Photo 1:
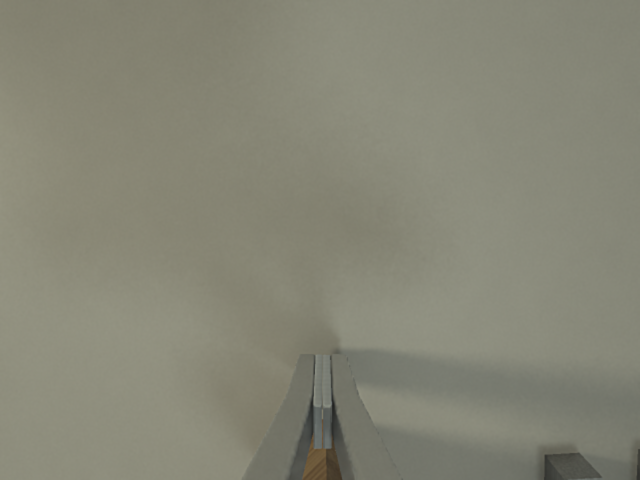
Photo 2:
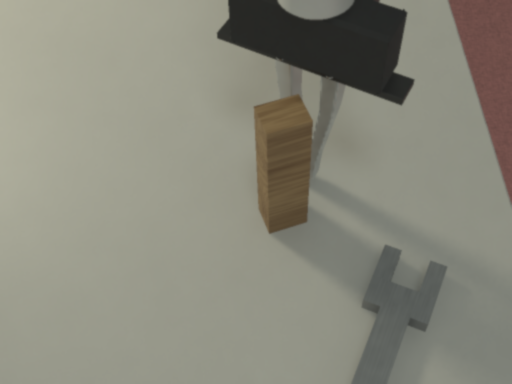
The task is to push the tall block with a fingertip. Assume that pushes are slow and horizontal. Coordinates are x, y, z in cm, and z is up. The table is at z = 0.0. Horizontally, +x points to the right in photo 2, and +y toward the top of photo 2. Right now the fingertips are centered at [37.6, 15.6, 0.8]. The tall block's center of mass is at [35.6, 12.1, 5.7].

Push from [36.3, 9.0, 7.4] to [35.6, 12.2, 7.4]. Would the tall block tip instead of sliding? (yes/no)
yes
